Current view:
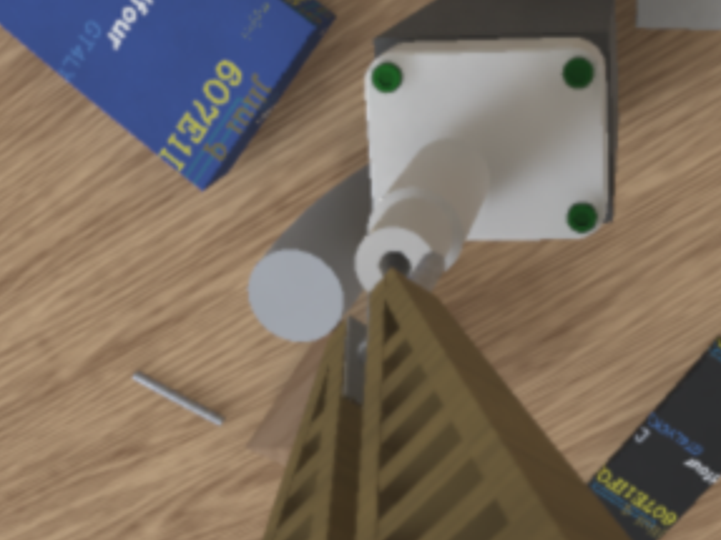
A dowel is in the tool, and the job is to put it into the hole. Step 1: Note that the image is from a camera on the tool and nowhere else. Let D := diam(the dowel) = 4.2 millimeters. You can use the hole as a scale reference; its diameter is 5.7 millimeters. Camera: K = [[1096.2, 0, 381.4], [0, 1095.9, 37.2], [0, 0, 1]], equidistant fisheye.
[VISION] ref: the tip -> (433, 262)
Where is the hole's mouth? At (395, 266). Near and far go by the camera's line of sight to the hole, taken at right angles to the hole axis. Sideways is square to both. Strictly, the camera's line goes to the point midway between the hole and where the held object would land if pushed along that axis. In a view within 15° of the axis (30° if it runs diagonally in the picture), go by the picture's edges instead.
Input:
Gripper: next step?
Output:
Tilt the dowel's tail end 2° right, pivoting on its tip. Shift the dowel 5 mm left and 7 mm farther from the camera. Then slide it straight in.
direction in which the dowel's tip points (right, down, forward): [0.25, -0.11, 0.96]
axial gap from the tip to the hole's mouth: 8 mm
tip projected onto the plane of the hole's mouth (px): (441, 248)
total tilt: 2°
